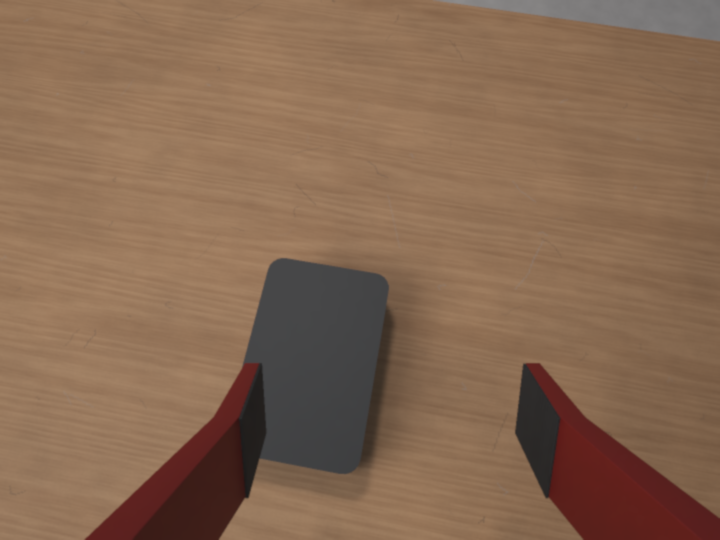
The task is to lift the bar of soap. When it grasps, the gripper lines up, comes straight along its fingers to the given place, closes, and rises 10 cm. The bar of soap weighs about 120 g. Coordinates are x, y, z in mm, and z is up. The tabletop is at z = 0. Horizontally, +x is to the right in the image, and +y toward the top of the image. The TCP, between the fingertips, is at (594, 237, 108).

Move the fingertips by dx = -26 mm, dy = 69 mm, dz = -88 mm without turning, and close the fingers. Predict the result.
It's held firmly, and lifts cleanly.

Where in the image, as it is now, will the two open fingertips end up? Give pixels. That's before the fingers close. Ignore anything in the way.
(252, 279) and (399, 279)

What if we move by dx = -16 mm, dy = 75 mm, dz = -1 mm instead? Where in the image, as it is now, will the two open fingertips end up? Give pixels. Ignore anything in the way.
(233, 176) and (446, 177)

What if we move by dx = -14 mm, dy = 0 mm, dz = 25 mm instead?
(189, 384) and (492, 385)

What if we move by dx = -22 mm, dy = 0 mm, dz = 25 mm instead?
(154, 385) and (456, 385)

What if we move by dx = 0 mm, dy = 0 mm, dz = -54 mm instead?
(287, 417) and (477, 417)

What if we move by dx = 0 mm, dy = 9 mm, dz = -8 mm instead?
(270, 373) and (507, 373)

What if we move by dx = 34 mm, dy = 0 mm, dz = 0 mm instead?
(384, 398) and (638, 399)

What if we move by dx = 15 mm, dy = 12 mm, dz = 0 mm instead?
(317, 357) and (564, 358)

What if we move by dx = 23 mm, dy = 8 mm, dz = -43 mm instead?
(348, 392) and (545, 392)
